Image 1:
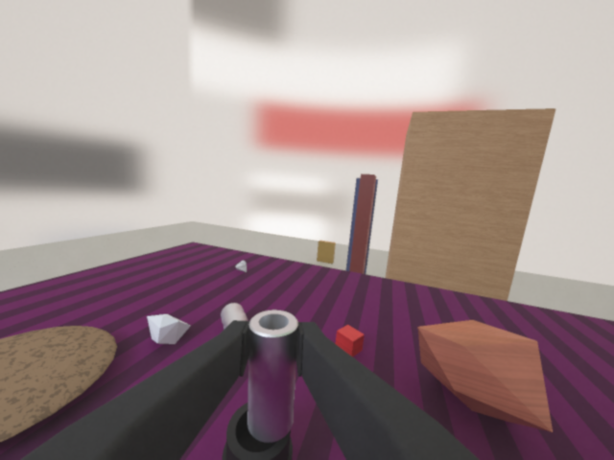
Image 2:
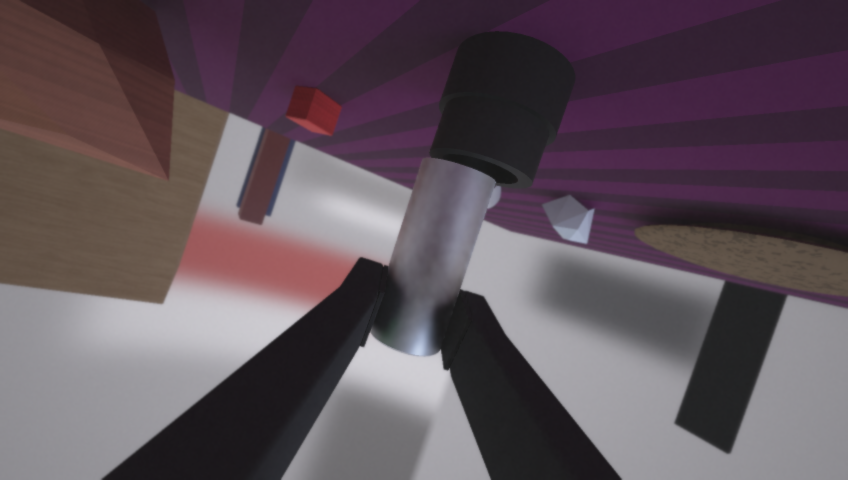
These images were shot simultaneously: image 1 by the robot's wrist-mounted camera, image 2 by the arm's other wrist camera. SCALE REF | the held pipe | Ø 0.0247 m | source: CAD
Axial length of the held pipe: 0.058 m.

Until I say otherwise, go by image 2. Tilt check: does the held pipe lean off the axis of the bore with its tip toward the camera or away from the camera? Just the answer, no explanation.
Toward
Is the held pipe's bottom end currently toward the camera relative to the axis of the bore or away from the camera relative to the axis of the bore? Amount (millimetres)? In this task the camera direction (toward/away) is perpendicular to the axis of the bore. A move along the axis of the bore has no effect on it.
Away, 0.9 mm
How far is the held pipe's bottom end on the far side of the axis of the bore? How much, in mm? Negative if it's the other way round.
0.9
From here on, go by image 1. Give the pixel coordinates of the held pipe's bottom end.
[270, 419]
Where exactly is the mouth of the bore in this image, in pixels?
[259, 426]
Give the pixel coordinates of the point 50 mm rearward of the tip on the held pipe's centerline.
[273, 335]
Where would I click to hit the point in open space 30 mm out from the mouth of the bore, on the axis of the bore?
[261, 378]
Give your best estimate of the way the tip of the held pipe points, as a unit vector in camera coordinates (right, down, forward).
[-0.05, 0.99, 0.15]
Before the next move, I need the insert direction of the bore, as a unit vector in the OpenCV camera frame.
[-0.07, 0.98, 0.19]
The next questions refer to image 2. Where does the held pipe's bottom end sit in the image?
[458, 171]
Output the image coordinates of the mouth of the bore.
[479, 169]
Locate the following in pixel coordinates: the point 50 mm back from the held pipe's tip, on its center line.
[411, 317]
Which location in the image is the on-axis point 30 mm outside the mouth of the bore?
[448, 259]
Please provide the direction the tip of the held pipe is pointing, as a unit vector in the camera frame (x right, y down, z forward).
[0.31, -0.95, -0.06]
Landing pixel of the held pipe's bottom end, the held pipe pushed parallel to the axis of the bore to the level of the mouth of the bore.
[461, 164]
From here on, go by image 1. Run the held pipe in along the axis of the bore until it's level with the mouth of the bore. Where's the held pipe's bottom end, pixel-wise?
[270, 422]
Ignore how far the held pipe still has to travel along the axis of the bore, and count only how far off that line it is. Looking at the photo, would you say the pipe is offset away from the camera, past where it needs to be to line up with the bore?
Yes
